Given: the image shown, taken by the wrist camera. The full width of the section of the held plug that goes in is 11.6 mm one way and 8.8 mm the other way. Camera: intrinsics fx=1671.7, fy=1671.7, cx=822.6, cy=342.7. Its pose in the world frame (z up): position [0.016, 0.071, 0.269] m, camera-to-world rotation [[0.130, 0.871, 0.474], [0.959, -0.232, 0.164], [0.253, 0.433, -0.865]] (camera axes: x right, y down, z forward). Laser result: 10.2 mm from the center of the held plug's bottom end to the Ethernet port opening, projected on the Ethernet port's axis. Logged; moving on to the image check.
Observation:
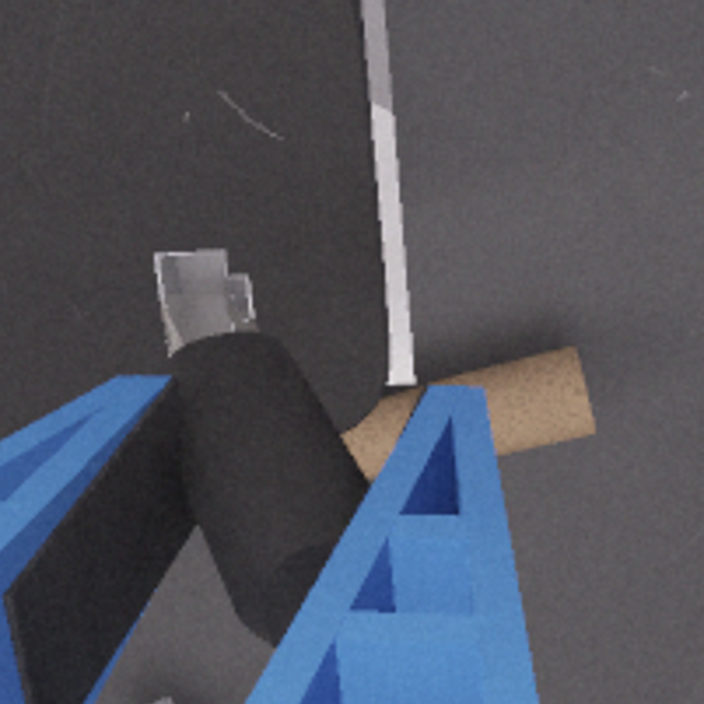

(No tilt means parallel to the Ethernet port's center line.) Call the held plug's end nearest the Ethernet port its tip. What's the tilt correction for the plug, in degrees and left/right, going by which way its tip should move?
14° right
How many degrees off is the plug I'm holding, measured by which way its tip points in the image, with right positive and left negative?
-14°
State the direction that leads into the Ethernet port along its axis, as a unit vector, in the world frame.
[0.00, 0.00, -1.00]
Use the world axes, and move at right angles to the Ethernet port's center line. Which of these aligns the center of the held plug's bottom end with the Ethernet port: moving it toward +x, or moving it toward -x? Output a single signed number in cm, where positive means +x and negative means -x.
0.00
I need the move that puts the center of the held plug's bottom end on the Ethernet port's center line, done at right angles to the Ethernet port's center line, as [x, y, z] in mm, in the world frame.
[0.0, -0.9, 0.0]
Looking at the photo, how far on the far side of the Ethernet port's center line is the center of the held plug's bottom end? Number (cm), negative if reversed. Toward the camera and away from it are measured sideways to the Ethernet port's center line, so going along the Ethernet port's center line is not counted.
-0.03
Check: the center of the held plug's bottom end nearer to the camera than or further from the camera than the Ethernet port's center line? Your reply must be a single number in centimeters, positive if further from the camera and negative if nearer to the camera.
-0.03
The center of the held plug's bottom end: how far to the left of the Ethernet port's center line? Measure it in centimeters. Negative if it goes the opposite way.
-0.08
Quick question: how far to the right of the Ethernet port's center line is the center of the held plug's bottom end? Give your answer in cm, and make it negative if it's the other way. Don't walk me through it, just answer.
0.08
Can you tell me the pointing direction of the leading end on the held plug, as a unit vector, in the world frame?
[-0.05, -0.25, -0.97]
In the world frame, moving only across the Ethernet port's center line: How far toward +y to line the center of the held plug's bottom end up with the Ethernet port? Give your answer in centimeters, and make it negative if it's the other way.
-0.09
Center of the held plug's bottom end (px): [198, 338]
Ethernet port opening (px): [196, 302]
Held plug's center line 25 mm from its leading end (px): [250, 440]
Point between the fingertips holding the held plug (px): [309, 453]
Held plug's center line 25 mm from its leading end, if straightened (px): [180, 449]
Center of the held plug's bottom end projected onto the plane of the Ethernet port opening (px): [204, 300]
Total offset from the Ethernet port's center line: 0.09 cm
